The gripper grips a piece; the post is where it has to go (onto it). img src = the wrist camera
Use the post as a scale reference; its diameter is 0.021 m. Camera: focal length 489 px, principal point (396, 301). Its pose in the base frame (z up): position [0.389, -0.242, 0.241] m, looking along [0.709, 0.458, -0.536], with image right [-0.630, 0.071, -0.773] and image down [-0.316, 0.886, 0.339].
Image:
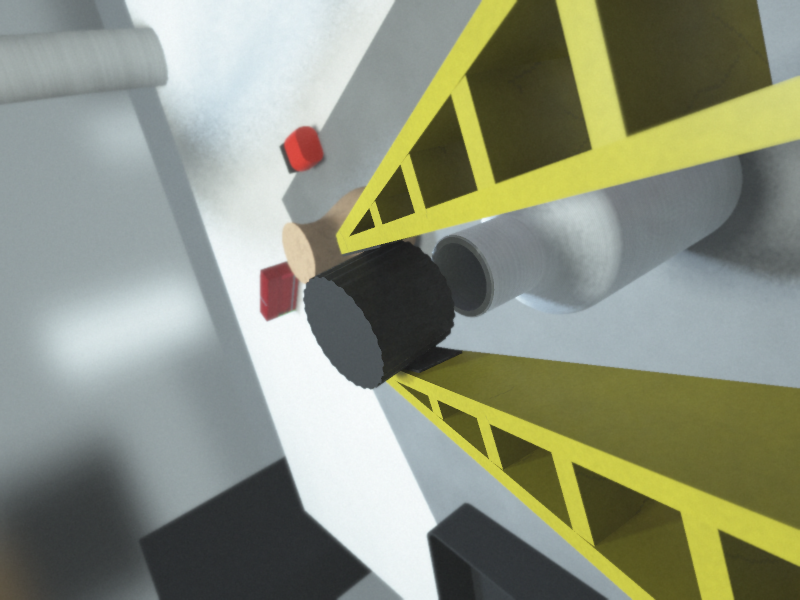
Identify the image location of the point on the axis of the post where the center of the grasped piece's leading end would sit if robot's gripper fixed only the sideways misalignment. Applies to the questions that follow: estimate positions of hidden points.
(422, 294)
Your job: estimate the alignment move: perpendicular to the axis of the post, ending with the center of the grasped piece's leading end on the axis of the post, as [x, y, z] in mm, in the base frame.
[-3.7, -0.8, 0.0]
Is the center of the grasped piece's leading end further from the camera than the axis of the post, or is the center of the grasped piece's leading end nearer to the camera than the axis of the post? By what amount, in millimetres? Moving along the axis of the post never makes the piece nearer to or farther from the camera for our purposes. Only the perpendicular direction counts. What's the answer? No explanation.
further, 3.5 mm
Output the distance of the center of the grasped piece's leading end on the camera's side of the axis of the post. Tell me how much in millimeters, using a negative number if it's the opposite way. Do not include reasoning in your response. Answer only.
-3.5
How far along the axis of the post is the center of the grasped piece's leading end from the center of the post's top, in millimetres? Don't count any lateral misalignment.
12.1 mm
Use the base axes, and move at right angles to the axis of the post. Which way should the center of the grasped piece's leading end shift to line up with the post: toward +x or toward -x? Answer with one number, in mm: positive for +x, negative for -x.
-3.7
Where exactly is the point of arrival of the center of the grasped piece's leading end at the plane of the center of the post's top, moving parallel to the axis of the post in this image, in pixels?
(448, 276)
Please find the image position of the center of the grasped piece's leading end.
(411, 292)
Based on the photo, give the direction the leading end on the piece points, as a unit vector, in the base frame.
[0.07, -0.08, -0.99]
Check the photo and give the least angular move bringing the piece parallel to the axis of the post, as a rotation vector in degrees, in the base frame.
[5, 4, 0]
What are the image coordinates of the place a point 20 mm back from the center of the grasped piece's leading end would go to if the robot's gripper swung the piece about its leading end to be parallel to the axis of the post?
(340, 323)
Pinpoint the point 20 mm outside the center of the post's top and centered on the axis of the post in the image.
(395, 306)
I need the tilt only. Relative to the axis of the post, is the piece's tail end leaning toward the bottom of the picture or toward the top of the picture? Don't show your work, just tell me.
down
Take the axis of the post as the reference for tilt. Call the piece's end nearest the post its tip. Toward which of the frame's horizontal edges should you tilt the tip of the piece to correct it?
Toward the bottom edge
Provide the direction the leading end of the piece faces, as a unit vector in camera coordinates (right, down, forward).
[0.72, -0.43, 0.54]
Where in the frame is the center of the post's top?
(459, 277)
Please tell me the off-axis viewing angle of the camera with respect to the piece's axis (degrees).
55 degrees
